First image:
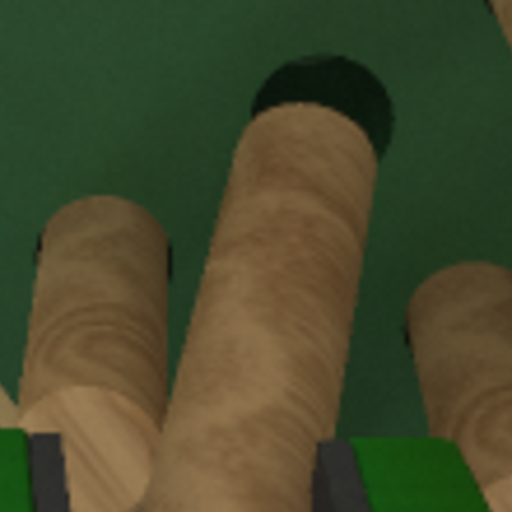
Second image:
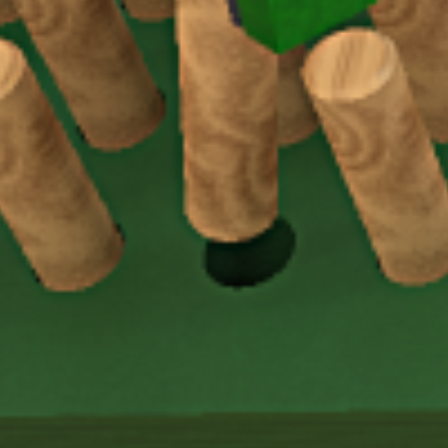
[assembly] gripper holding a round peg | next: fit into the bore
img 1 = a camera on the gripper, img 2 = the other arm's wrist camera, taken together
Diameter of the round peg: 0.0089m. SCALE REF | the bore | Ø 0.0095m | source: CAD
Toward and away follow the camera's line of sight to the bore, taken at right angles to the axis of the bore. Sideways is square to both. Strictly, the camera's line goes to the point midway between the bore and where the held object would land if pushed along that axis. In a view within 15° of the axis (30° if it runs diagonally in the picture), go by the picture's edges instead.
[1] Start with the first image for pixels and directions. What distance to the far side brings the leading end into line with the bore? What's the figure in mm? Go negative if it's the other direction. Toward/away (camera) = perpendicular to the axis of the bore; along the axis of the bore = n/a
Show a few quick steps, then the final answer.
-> The first image: leading end at x=307, y=156, bore at x=322, y=121
The second image: leading end at x=232, y=211, bore at x=249, y=249
Let g be the gap along the axis, d the offset away from the first image's camera, and s the offset to the right in the first image
s ≈ -1.3 mm
In the first image it looks 2.1 mm out along the axis: 0.33 g + 0.94 d + 0.01 s = 2.1
In the second image it looks 4.1 mm out along the axis: 0.64 g + 0.41 d + 0.65 s = 4.1
Solving: g = 8.1 mm, d = -0.6 mm
=> 0.6
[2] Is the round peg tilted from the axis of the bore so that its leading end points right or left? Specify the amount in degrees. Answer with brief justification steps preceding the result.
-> Leading end at x=307, y=156
30 mm back along its center line: x=244, y=450
If it were straight, that would be at x=337, y=356
The difference has a component of 107.7 px left
At about 19.27 px/mm, that's 107.7 / 19.27 = 5.6 mm
Its rear end leans asin(5.6 / 30) = 11° that way, so its leading end points right
=> right, 11 degrees
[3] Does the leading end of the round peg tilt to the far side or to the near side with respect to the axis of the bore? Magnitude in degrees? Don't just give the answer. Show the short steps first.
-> Leading end at x=307, y=156
30 mm back along its center line: x=244, y=450
If it were straight, that would be at x=337, y=356
The difference has a component of 91.4 px to the far side
At about 17.55 px/mm, that's 91.4 / 17.55 = 5.2 mm
Its rear end leans asin(5.2 / 30) = 10° that way, so its leading end points to the near side
=> near side, 10 degrees
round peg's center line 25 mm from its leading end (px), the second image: x=227, y=41
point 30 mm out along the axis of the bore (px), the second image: x=160, y=64
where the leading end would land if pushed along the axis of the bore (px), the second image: x=255, y=258
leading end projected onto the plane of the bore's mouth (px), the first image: x=300, y=115
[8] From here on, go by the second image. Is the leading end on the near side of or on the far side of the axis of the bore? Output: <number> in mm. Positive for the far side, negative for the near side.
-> -1.5
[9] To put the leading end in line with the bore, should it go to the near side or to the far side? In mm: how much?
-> far side, 1.5 mm
